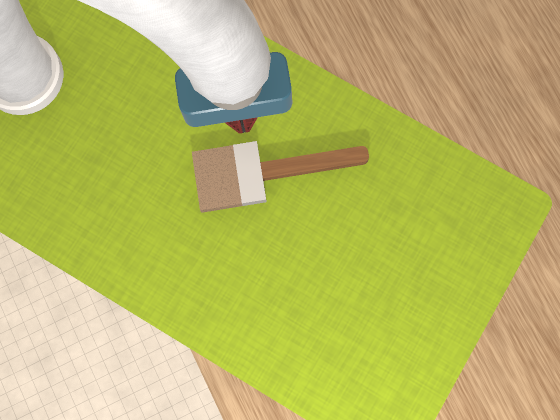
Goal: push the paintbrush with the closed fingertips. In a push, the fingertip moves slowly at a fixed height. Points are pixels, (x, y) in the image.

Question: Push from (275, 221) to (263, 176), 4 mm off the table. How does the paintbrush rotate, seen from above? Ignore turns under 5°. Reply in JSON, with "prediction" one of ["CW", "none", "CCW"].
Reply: {"prediction": "none"}
